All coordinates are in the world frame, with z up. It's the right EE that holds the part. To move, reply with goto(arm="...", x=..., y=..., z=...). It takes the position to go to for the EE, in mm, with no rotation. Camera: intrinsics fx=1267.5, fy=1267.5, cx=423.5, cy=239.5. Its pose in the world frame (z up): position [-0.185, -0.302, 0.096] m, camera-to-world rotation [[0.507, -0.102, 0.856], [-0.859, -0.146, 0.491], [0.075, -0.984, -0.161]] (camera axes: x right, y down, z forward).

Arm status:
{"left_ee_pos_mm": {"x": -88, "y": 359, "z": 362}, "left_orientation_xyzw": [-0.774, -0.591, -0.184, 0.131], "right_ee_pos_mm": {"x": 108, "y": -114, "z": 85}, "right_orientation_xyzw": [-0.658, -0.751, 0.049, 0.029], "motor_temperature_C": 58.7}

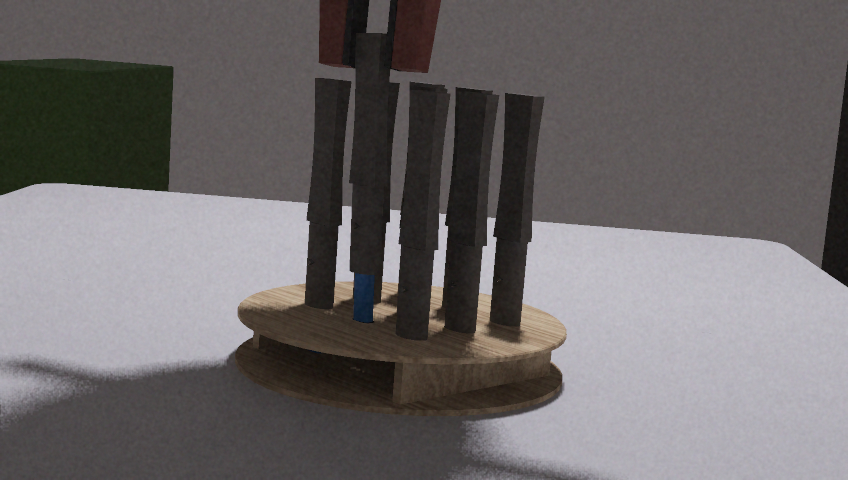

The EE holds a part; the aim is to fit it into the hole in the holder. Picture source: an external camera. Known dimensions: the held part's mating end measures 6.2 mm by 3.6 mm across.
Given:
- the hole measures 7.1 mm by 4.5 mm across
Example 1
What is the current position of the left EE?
{"x": -88, "y": 359, "z": 362}
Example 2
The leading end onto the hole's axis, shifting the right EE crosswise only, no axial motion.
goto(arm="right", x=109, y=-113, z=85)
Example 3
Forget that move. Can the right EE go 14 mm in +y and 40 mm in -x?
goto(arm="right", x=68, y=-100, z=85)
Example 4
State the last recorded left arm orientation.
[-0.774, -0.591, -0.184, 0.131]
